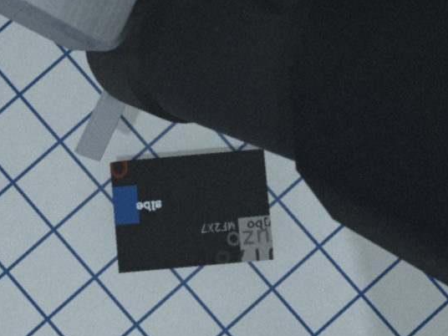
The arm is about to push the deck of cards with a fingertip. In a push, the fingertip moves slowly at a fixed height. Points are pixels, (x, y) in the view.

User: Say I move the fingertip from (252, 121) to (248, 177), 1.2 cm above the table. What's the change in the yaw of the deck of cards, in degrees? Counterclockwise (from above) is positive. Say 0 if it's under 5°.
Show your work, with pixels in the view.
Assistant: In the view, it goes mostly down.
The center of mass is at (191, 208).
The push's line passes right of the center of mass.
Pushing down, right of the center of mass, turns it clockwise.
Answer: -22
